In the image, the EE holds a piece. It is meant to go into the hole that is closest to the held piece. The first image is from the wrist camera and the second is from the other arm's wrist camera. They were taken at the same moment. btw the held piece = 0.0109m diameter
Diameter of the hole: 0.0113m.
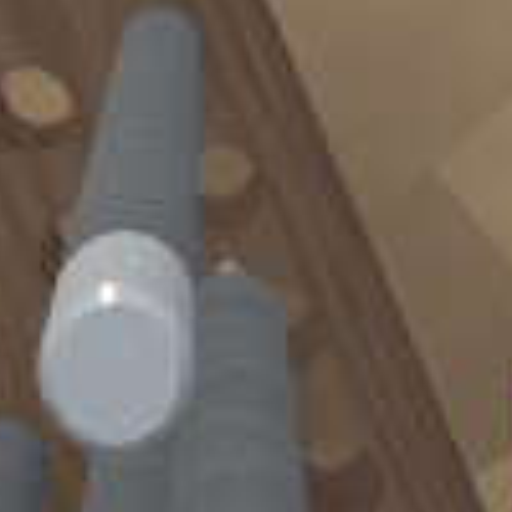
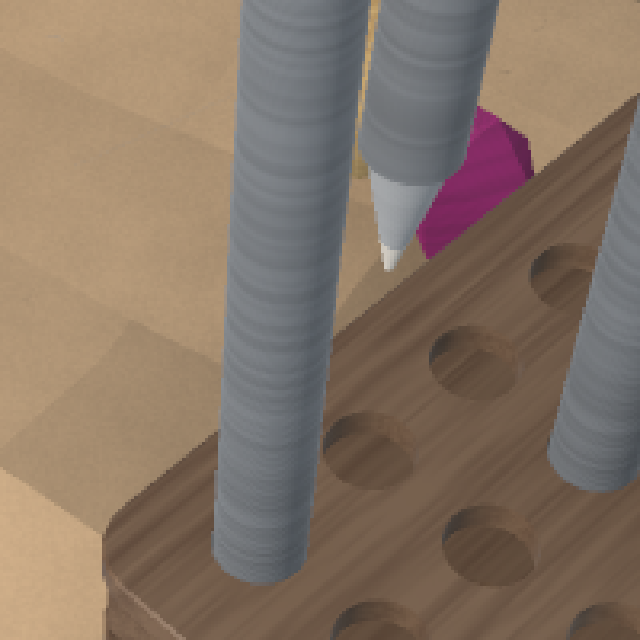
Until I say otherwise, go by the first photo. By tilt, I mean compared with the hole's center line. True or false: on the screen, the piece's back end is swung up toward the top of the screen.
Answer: False
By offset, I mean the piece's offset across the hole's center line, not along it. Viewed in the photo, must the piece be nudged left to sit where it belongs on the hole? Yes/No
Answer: Yes
